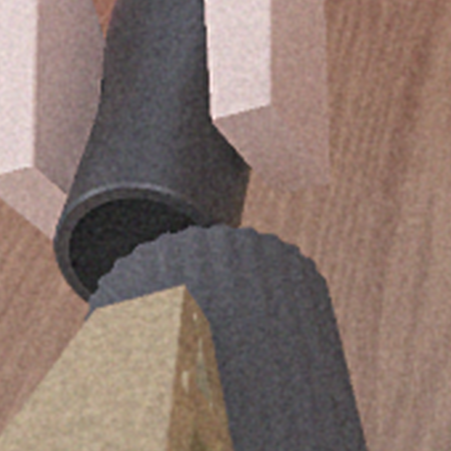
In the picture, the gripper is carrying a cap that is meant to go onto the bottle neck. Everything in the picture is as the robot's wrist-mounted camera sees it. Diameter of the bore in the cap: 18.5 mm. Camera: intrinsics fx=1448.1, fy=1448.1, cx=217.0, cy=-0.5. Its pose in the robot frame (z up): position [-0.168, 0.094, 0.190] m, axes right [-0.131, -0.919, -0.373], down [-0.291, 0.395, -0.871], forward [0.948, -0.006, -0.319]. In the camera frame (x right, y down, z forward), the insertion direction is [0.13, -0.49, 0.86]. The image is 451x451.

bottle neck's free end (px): (141, 258)
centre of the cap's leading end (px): (209, 318)
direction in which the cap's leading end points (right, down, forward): [-0.11, -0.54, 0.84]
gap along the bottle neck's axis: 5 mm
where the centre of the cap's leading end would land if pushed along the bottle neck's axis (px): (216, 280)

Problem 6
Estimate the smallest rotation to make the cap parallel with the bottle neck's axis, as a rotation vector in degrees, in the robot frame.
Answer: [4, 8, -11]

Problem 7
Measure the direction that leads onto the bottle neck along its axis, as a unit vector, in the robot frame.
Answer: [0.94, -0.32, 0.10]

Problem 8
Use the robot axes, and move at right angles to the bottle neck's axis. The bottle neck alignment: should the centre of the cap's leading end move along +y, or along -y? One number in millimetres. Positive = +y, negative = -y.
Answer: 6

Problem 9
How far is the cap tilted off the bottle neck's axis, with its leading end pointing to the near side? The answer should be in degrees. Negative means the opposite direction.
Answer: 1

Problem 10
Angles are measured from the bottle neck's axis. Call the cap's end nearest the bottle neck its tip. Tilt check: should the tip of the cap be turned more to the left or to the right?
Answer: right

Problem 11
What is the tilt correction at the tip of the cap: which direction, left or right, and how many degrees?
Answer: Right, 14°

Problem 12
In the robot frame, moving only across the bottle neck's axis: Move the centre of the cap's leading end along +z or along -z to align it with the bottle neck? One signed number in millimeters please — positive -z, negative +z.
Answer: -5
